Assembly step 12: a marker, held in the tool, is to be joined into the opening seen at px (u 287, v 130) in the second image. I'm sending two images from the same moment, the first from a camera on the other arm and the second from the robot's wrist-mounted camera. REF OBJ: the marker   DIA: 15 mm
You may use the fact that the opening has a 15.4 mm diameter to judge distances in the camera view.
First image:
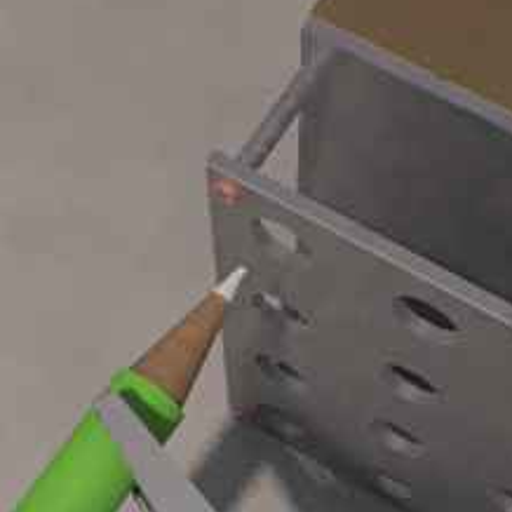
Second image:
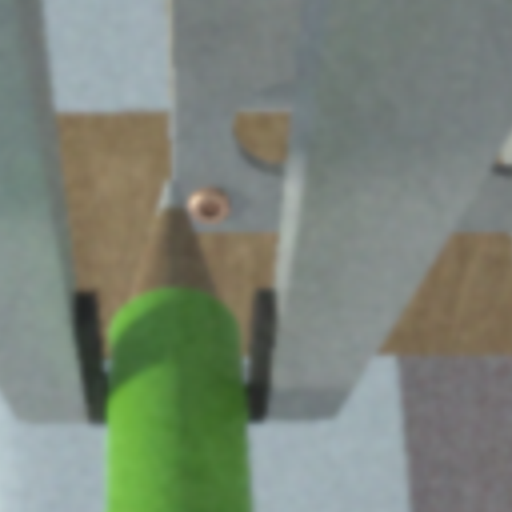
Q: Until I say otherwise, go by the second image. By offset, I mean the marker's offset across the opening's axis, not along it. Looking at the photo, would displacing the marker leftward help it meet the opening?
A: No
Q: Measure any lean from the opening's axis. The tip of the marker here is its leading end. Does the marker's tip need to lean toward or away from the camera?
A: It needs to lean away from the camera.
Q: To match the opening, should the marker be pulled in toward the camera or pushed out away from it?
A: Pushed out
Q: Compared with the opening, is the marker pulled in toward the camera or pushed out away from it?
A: Pulled in
